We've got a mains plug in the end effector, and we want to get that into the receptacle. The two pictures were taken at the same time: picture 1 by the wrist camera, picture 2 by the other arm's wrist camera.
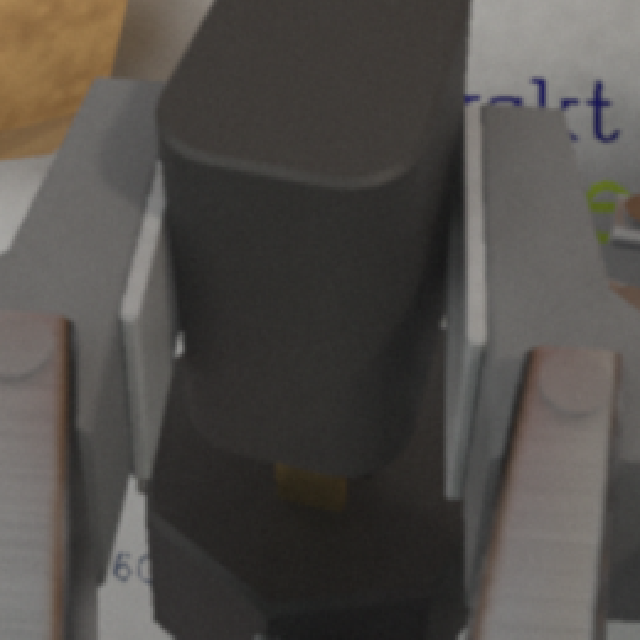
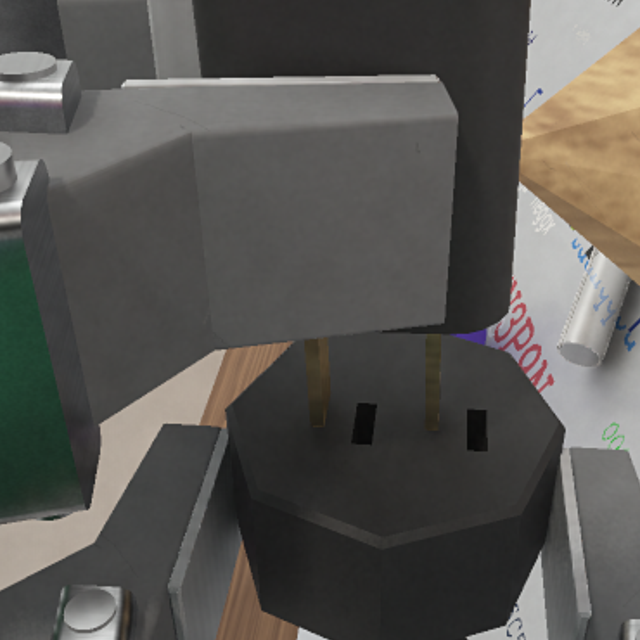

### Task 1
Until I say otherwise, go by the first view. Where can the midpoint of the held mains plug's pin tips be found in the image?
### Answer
(329,442)

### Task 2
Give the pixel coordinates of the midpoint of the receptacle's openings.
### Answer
(355,406)

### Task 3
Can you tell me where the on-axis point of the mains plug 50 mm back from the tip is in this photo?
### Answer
(323,61)

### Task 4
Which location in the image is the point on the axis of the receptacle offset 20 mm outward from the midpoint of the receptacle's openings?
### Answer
(364,273)

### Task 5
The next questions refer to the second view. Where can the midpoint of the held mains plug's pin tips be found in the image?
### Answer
(376,413)

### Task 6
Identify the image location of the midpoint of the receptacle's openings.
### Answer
(420,426)

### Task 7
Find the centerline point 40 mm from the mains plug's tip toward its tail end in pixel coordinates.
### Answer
(368,62)

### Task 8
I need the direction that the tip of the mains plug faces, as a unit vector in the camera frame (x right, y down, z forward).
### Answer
[0.00, 0.84, 0.54]

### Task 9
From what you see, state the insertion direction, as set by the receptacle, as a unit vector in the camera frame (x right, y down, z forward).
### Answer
[-0.04, 0.82, 0.57]

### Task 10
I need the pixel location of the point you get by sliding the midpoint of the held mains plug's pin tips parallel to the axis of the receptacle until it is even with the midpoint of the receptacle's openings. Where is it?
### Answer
(376,416)

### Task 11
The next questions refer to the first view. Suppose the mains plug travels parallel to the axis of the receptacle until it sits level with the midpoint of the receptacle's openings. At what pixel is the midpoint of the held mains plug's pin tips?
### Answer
(329,445)

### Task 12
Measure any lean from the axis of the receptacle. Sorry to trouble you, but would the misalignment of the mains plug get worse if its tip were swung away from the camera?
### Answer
Yes

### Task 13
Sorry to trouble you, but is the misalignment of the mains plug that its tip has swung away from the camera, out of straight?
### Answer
Yes

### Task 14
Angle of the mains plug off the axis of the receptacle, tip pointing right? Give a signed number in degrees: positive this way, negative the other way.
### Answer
2

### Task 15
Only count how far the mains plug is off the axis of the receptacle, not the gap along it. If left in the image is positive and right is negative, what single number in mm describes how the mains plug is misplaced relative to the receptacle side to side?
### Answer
+2 mm

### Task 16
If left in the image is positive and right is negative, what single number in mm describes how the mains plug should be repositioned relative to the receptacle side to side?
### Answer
-2 mm

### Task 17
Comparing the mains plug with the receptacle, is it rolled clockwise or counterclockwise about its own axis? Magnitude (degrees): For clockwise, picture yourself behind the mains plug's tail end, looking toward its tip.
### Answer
0°

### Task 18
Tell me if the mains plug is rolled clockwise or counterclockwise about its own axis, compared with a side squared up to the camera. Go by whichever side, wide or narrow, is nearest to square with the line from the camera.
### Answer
Clockwise

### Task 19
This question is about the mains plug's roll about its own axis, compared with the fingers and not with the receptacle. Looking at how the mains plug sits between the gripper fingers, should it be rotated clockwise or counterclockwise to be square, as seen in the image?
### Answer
Counterclockwise

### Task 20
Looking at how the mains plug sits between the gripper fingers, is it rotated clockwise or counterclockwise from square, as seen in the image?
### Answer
Clockwise

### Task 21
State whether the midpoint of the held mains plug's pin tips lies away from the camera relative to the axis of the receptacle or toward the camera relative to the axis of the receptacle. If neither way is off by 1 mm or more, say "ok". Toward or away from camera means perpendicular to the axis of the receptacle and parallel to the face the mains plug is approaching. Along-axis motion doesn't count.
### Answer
Toward

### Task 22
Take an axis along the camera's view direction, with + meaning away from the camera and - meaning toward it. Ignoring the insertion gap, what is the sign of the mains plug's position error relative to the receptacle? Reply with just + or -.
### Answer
-
